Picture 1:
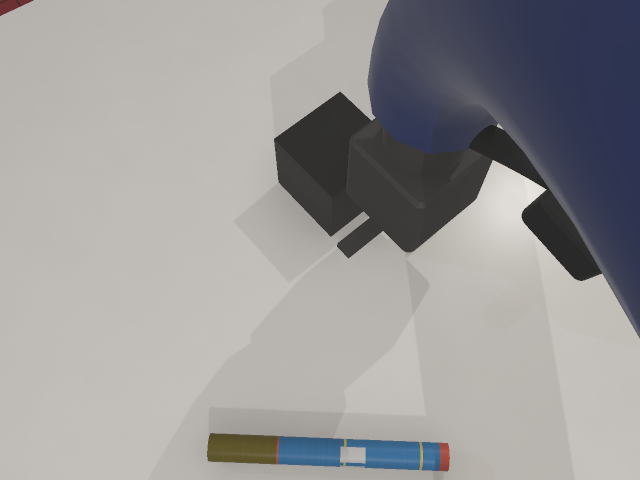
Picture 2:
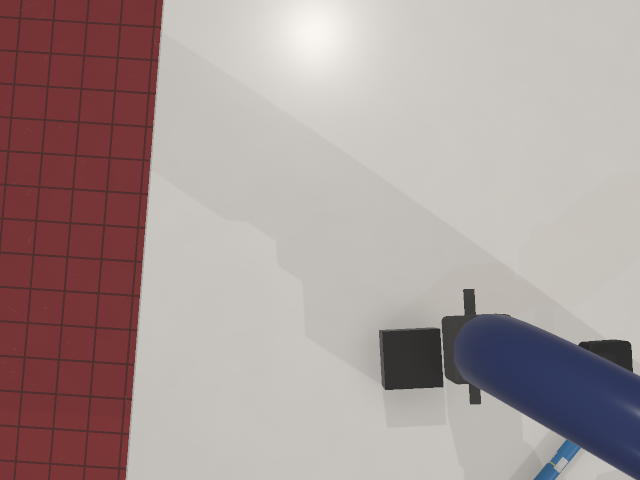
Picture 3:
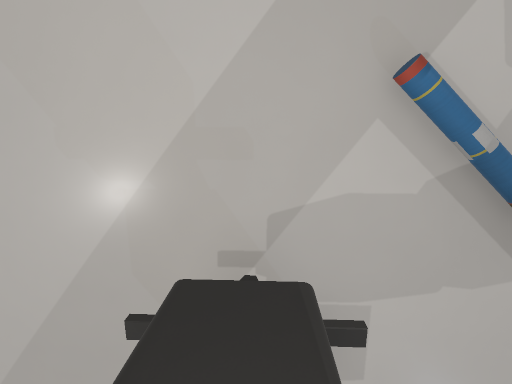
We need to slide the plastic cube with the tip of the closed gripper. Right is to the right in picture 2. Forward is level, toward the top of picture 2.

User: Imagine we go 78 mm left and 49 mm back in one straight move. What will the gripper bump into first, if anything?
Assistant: The plastic cube
